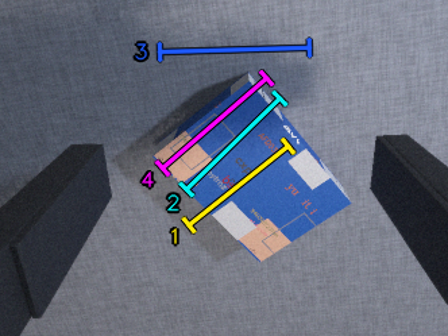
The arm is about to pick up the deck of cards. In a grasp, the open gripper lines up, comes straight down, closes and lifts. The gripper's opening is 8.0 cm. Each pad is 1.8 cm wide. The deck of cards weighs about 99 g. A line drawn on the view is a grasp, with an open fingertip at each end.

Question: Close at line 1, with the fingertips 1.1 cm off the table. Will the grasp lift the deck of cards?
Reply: No
